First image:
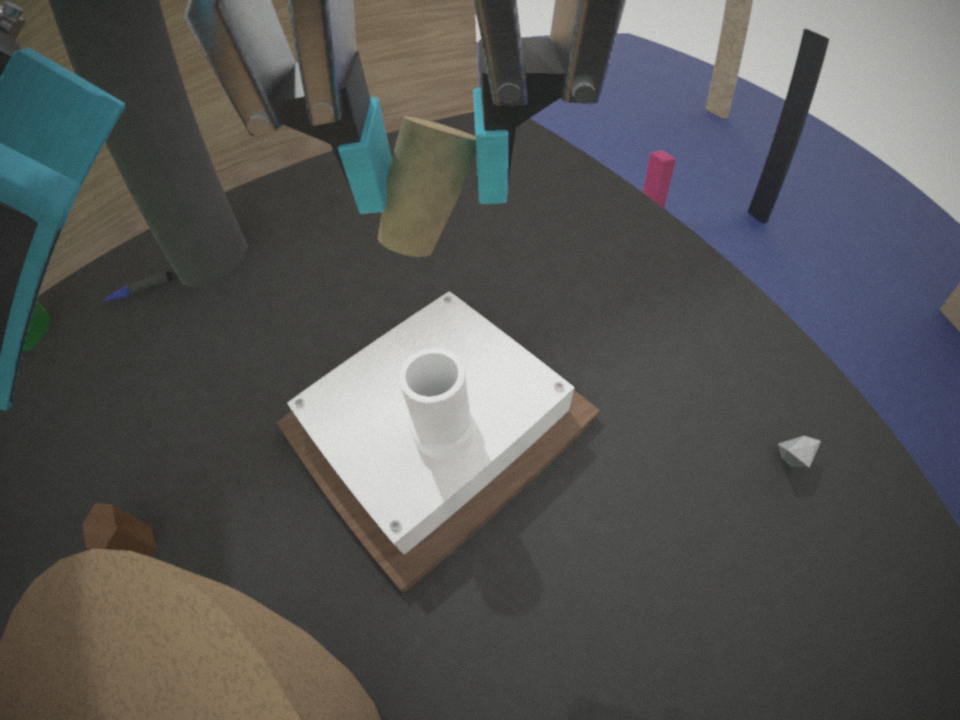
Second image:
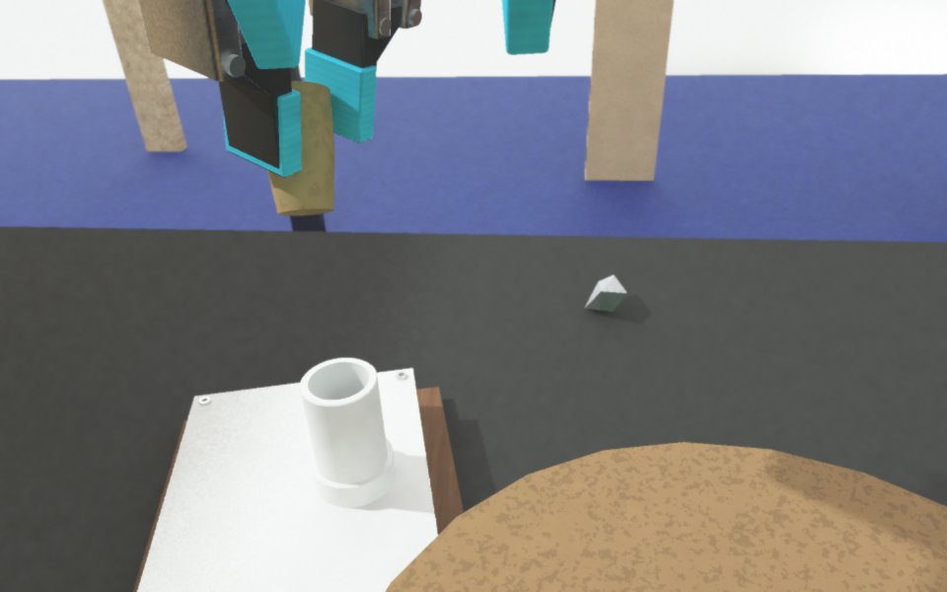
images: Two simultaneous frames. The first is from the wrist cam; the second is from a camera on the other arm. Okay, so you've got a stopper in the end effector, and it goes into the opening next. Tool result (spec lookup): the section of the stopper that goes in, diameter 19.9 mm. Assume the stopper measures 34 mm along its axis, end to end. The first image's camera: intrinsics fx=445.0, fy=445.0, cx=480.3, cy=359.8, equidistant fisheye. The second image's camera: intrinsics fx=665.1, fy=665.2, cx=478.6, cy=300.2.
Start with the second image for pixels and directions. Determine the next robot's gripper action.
Swing the stopper's rear end 3.7° left and 29.1° towards the camera, pivoting on its tip. Shift the stopper 1 mm right and 1 mm towards the camera. Then push it straight in.

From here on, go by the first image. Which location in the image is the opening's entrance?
(431, 374)

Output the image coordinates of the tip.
(405, 244)

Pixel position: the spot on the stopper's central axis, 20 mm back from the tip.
(425, 177)

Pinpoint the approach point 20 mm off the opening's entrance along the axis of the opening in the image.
(424, 340)

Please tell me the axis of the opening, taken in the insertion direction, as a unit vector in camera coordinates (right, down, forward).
[0.04, 0.60, 0.80]

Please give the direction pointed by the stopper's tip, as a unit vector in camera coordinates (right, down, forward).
[-0.33, 0.79, 0.51]

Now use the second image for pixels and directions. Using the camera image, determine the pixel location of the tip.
(306, 212)

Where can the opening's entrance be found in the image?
(338, 380)

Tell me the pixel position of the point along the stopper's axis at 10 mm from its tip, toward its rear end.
(302, 177)

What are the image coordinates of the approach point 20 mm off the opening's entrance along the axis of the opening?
(330, 331)

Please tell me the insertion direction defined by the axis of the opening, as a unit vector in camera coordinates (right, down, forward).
[0.03, 0.85, 0.52]

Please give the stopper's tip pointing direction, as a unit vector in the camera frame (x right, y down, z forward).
[0.10, 0.99, 0.04]

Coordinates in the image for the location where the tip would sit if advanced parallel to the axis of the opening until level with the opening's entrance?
(336, 379)

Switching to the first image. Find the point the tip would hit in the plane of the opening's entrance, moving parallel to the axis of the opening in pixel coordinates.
(431, 371)

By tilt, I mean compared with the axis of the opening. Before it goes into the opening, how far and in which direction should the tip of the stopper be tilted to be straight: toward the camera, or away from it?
14.6° away from the camera
